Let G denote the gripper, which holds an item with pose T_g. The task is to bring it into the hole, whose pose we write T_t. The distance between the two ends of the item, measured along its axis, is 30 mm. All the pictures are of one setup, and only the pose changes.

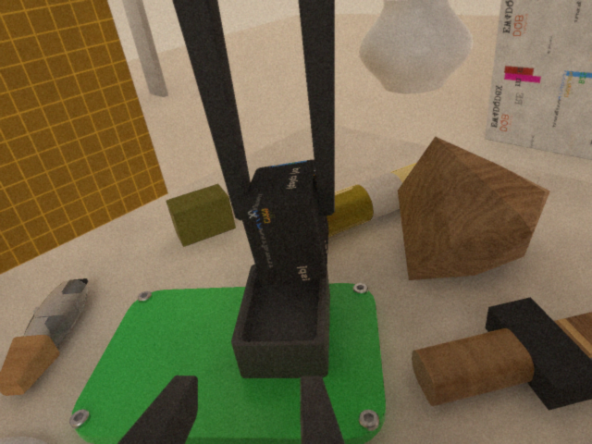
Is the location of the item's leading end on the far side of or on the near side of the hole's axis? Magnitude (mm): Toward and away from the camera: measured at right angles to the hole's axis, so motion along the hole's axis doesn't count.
far side, 16.9 mm

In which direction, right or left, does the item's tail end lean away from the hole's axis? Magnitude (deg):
left, 4°

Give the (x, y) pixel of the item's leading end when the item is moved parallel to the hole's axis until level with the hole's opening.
(299, 266)

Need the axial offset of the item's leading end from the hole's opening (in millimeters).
6.4 mm

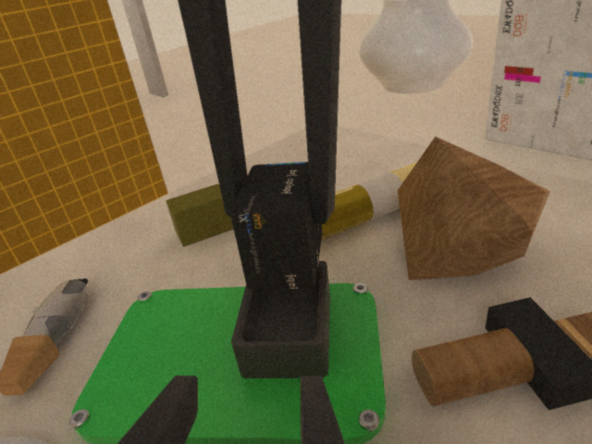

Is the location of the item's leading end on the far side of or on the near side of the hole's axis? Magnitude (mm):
far side, 11.8 mm

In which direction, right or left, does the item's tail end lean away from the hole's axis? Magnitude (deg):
0°

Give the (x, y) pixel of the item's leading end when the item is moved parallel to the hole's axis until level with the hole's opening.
(290, 276)

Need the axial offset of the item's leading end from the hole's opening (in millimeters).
9.0 mm

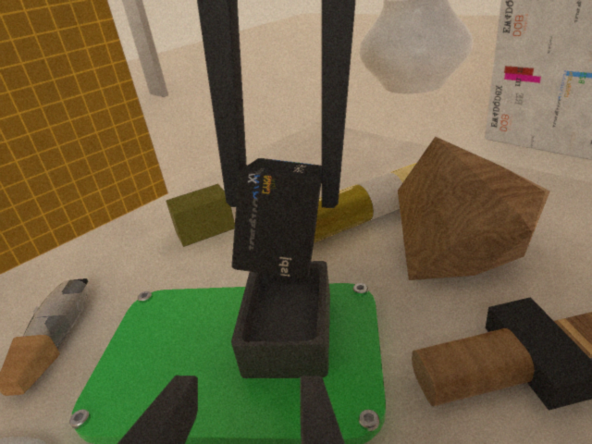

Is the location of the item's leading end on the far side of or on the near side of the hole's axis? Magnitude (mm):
far side, 2.2 mm

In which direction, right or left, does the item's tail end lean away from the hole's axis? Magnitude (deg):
right, 15°

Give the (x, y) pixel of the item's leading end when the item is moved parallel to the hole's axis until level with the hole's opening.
(283, 294)

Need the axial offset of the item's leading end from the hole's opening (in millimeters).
17.8 mm

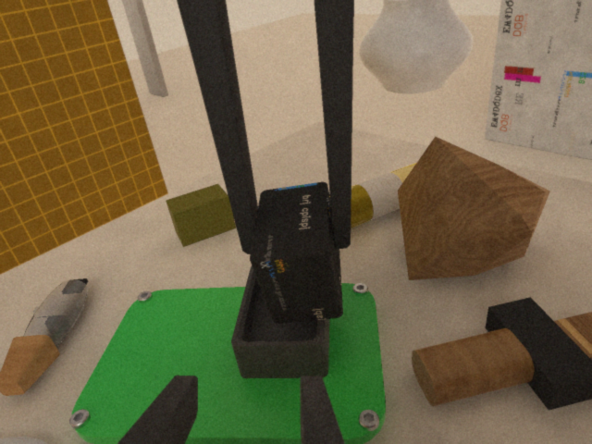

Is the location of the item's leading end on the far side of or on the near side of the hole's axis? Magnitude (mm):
far side, 3.8 mm

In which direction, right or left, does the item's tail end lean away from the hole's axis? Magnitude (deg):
left, 5°

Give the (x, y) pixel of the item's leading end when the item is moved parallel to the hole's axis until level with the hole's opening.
(309, 287)

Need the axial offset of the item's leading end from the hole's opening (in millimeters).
3.1 mm

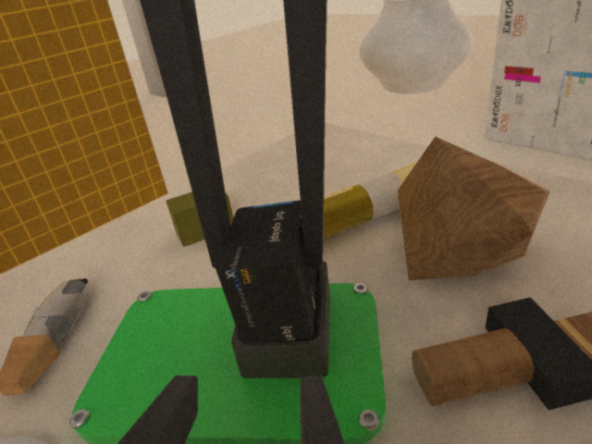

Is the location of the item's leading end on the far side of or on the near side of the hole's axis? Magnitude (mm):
near side, 2.8 mm

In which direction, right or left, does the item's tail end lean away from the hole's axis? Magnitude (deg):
left, 4°

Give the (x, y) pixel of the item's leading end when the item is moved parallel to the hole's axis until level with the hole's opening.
(282, 304)

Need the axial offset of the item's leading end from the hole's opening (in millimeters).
1.1 mm
